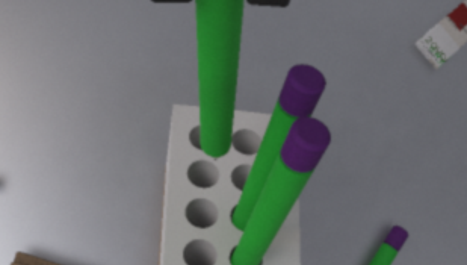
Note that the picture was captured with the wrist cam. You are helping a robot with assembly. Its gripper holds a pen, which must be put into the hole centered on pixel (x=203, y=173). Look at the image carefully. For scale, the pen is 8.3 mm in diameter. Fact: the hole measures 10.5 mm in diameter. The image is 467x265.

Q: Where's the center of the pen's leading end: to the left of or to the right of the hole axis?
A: Right
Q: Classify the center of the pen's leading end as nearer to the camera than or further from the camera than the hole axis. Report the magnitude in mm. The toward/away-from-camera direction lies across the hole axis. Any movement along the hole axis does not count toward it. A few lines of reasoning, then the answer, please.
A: Leading end at (215, 158), hole at (203, 173)
Gap along the axis ≈ 17.8 mm
Pushed straight in, it lands at (207, 187)
Its miss has a component of 12.2 px nearer to the camera
Scale that way ≈ 2.71 px/mm
Offset = 12.2 / 2.71 = 4.5 mm
Answer: Nearer, 4.5 mm
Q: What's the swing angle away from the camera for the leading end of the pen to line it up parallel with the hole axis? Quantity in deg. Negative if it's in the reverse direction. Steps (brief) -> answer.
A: If it were straight, the pen would be seen about 32° from end-on
It's seen about 22° from end-on
Its back end leans 32 - 22 = 10° nearer to the camera, so its leading end points further from the camera
Answer: -10
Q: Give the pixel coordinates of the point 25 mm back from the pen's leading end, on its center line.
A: (216, 121)
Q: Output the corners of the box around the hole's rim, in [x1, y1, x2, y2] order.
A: [186, 159, 219, 188]
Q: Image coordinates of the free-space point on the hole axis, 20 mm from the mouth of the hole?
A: (211, 140)
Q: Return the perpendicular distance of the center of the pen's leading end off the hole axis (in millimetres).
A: 5.1 mm
